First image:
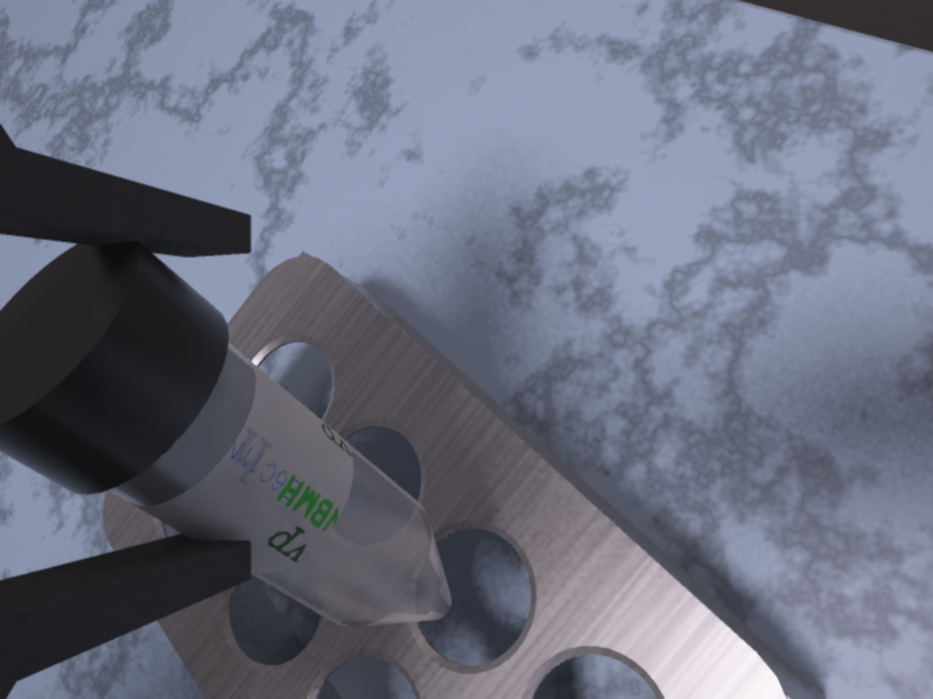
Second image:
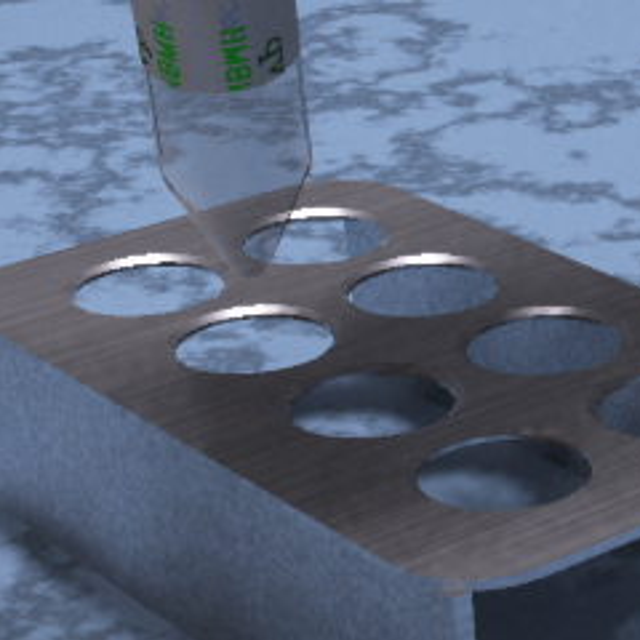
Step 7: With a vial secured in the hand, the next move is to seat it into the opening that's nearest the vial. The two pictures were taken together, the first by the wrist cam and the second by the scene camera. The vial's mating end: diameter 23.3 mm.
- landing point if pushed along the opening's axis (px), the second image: (258, 333)
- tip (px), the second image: (250, 265)
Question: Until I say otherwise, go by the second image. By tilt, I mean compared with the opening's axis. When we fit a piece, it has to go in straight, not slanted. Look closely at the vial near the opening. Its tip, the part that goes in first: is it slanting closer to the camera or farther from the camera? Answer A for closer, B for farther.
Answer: B
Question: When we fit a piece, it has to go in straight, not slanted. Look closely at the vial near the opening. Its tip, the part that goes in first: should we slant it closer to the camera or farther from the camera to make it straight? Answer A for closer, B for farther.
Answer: A
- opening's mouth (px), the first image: (468, 595)
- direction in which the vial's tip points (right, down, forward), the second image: [-0.04, 0.65, 0.76]
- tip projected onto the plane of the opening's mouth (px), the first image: (466, 605)
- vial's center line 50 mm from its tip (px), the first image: (253, 473)
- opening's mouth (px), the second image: (254, 338)
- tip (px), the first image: (437, 603)
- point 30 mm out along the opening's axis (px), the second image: (232, 159)
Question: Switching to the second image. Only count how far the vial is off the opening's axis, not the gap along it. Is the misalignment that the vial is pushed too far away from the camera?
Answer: Yes
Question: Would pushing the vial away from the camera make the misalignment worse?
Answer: Yes
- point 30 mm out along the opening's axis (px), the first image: (385, 588)
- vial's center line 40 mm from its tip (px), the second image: (221, 58)
